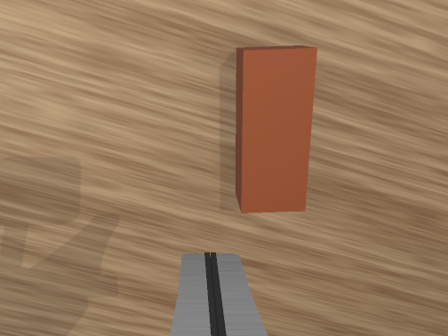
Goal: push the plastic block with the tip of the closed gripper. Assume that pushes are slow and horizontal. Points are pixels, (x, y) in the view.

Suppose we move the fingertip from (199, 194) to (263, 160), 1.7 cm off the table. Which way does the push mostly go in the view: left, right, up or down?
right

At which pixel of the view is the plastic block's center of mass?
(271, 130)

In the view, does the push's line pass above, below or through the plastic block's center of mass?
Below it

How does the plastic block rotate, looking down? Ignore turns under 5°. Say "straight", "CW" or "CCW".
CCW
